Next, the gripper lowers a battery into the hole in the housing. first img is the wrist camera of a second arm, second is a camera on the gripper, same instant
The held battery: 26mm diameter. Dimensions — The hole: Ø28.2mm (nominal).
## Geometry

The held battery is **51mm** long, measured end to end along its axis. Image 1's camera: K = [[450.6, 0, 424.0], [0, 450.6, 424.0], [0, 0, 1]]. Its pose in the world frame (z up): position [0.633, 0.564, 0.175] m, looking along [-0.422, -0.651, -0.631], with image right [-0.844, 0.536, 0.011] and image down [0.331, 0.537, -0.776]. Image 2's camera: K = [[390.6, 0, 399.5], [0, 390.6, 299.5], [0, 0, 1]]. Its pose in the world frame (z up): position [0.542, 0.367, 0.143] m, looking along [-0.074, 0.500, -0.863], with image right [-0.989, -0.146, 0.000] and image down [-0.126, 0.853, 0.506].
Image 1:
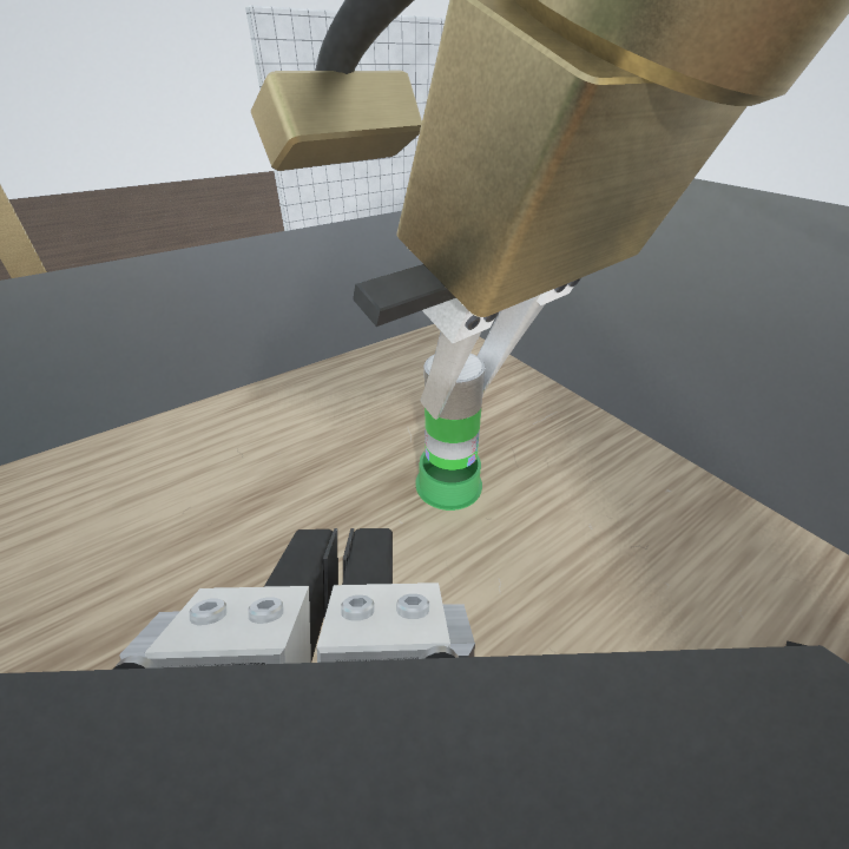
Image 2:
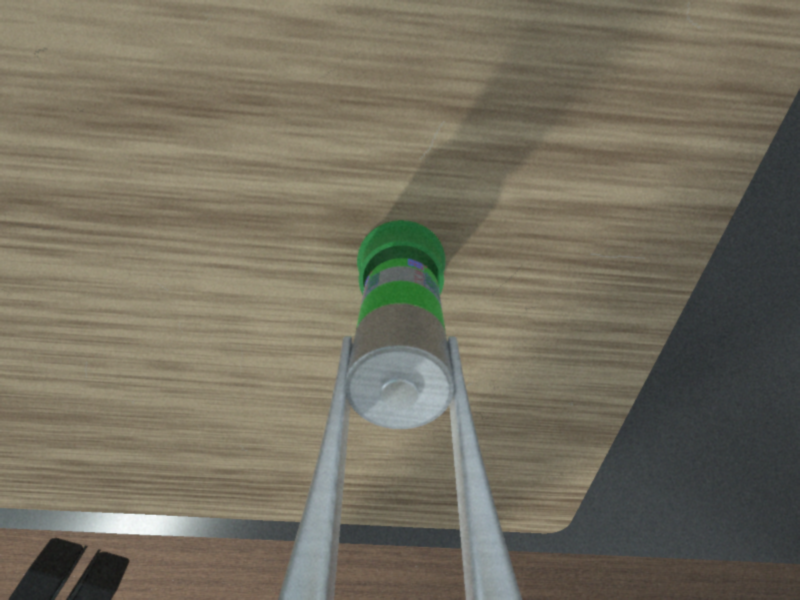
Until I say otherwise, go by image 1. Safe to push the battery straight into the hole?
Yes. It's lined up and straight, so slide it straight in.
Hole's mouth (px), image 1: (450, 462)
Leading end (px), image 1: (451, 451)
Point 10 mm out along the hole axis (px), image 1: (451, 447)
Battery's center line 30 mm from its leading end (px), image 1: (453, 403)
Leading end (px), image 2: (401, 292)
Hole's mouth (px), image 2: (401, 281)
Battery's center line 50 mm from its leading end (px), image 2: (399, 391)
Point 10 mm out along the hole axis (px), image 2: (401, 294)
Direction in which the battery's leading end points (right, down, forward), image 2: [0.01, -0.49, 0.87]
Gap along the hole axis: 7.5 mm
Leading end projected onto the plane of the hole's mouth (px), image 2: (401, 282)
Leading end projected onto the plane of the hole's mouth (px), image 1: (450, 462)
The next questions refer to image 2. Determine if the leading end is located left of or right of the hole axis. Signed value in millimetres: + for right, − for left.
0.0
